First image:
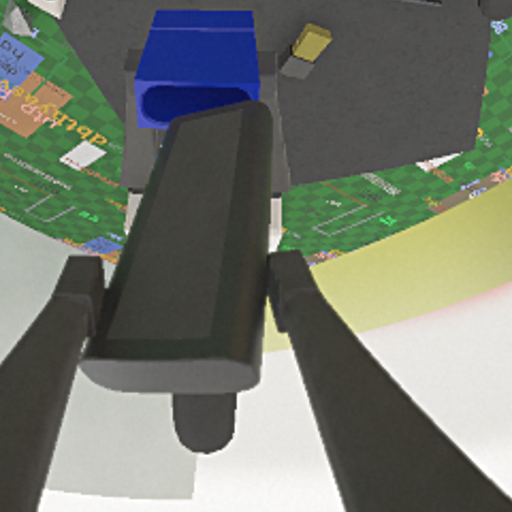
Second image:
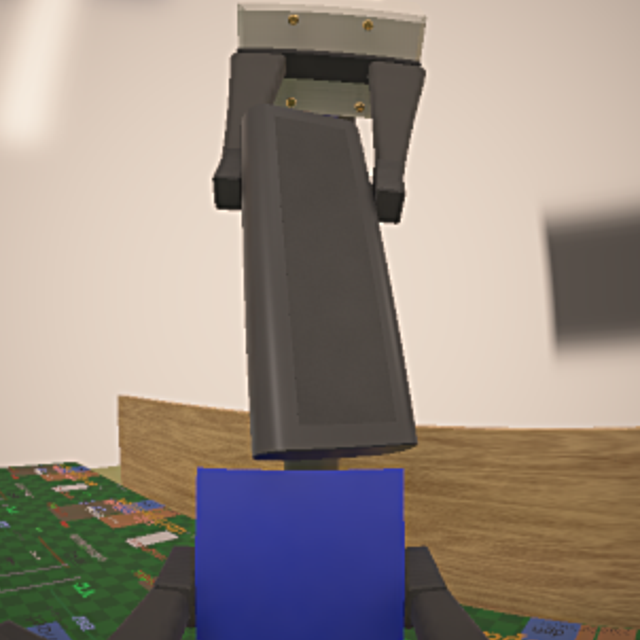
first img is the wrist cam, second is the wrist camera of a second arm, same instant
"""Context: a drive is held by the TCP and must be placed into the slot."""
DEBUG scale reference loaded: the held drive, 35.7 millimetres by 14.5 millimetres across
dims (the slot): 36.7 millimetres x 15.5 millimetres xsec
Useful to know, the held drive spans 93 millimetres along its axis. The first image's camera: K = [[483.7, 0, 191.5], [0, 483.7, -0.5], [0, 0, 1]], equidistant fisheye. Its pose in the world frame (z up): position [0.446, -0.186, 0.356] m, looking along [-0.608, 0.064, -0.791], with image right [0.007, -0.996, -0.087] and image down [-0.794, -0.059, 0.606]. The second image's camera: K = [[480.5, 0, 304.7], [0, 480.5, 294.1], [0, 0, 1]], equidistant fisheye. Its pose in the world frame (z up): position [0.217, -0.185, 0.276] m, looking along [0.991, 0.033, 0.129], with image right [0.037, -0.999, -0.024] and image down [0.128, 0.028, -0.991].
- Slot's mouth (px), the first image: (196, 107)
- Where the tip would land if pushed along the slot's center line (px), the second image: (338, 470)
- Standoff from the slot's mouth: 3.4 mm
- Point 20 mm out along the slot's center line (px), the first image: (192, 145)
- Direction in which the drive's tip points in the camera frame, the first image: [0.16, -0.31, 0.94]
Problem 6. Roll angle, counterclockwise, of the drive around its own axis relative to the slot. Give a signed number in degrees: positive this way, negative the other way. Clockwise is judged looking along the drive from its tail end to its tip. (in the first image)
20
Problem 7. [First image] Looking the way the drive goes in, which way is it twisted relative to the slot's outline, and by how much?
Counterclockwise, 20°
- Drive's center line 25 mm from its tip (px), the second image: (326, 343)
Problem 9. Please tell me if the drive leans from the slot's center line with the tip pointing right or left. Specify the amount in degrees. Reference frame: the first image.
Right, 5 degrees
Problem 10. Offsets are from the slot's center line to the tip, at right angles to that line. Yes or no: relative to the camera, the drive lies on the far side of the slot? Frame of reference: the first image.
Yes
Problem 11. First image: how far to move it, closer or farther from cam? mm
closer, 4.9 mm
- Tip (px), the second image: (338, 454)
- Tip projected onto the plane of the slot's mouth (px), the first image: (220, 119)
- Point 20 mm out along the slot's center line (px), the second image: (300, 381)
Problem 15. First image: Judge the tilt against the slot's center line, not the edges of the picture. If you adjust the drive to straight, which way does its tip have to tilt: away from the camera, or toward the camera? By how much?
Toward the camera, 5 degrees
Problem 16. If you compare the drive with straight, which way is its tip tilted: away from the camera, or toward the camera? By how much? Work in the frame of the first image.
Away from the camera, 5 degrees
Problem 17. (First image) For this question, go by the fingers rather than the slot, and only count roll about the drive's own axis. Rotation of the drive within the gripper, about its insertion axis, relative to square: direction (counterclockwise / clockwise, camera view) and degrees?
counterclockwise, 19°
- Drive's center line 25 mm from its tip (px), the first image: (210, 171)
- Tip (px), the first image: (220, 125)
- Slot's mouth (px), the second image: (300, 470)
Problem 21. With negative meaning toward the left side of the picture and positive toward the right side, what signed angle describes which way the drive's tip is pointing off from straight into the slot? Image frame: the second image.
+5°
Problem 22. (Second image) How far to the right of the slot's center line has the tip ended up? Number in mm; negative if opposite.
8.1
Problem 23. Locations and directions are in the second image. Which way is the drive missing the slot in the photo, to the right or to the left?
It's missing it to the right.
